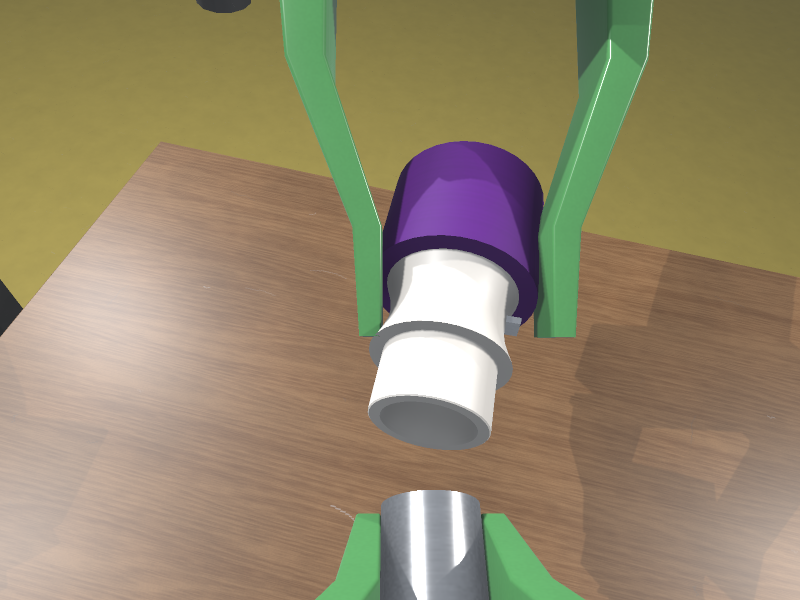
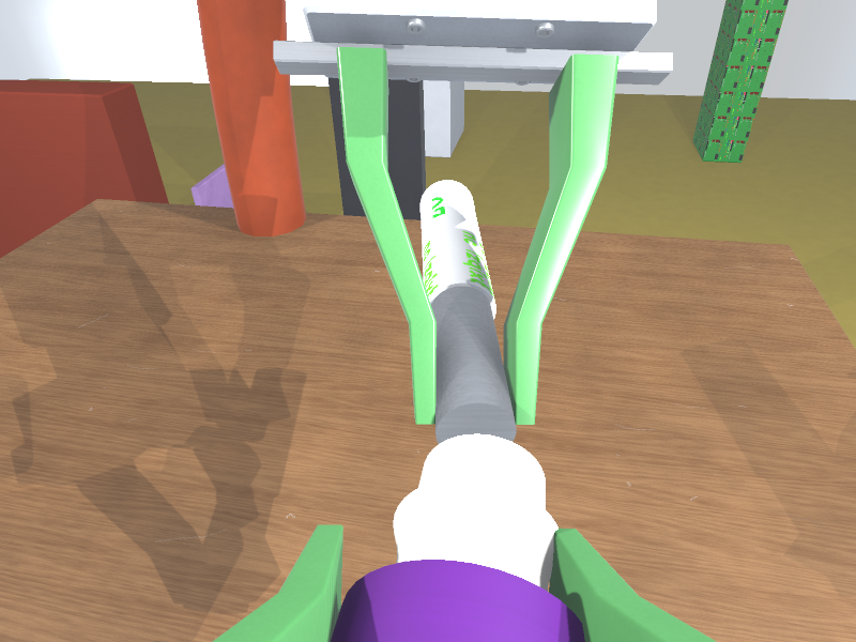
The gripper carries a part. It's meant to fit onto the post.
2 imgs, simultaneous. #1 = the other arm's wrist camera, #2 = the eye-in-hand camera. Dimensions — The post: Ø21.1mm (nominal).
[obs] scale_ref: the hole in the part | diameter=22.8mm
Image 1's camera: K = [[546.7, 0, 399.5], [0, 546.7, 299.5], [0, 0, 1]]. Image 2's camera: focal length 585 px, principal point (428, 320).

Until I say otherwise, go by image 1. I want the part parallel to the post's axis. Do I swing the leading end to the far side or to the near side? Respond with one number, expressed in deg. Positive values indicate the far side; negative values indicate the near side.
-1
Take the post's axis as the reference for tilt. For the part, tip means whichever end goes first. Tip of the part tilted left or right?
Left
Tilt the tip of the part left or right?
Right
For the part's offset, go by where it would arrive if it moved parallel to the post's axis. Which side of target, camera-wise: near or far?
Near.
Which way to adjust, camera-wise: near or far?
Far.
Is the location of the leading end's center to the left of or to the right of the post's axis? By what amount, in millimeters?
0 mm
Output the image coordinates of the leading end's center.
(428, 425)
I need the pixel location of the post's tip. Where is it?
(430, 506)
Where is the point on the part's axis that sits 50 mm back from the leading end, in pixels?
(457, 261)
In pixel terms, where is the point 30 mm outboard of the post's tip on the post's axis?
(424, 381)
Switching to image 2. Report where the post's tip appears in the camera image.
(475, 432)
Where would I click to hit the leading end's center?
(483, 478)
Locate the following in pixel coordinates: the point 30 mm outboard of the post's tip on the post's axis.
(488, 532)
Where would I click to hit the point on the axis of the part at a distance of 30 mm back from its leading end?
(467, 596)
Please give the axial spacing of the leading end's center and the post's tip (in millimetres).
17 mm
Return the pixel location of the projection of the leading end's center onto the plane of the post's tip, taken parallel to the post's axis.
(476, 425)
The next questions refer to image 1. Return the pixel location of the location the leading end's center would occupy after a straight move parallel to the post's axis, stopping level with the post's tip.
(431, 502)
